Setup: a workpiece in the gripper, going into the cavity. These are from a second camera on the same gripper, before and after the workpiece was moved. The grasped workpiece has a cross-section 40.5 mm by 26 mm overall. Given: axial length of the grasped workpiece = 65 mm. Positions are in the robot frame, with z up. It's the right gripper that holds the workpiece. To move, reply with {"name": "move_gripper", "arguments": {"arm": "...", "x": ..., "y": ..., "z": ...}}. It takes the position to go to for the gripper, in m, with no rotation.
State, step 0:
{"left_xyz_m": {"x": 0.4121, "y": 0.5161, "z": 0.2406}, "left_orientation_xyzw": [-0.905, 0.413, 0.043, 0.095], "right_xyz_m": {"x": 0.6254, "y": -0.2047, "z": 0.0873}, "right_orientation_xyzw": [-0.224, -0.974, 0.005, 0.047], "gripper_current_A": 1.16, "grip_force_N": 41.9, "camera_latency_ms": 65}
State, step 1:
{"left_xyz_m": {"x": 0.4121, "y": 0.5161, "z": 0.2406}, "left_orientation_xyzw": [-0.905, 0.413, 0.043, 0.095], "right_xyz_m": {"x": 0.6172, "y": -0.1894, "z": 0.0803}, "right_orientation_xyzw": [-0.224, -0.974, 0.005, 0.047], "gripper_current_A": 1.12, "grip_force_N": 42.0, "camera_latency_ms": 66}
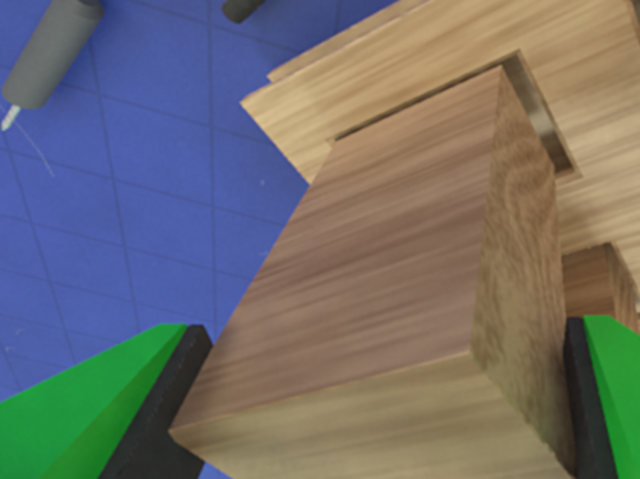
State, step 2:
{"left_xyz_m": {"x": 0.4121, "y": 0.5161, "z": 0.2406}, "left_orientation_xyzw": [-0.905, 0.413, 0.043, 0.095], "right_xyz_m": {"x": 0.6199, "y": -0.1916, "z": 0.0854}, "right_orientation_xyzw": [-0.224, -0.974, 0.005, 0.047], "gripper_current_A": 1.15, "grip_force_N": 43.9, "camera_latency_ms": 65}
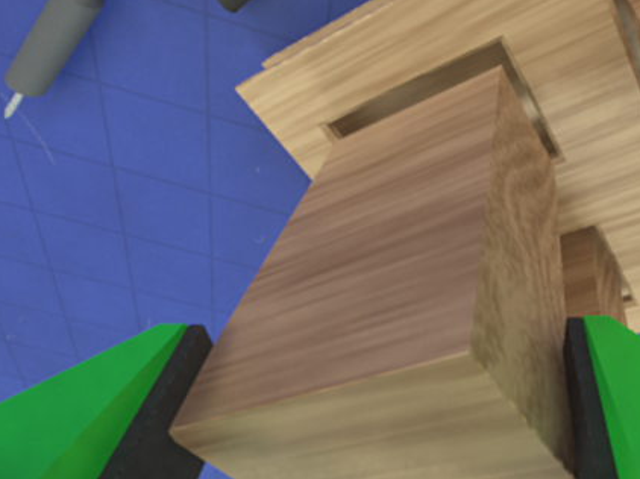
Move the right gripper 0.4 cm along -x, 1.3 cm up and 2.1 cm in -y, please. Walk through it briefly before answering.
Now at {"x": 0.6199, "y": -0.1916, "z": 0.0854}
Move by {"x": -0.0040, "y": -0.0210, "z": 0.0130}
x: 0.6199 - 0.0040 = 0.6159
y: -0.1916 - 0.0210 = -0.2126
z: 0.0854 + 0.0130 = 0.0984
=> {"name": "move_gripper", "arguments": {"arm": "right", "x": 0.6159, "y": -0.2126, "z": 0.0984}}
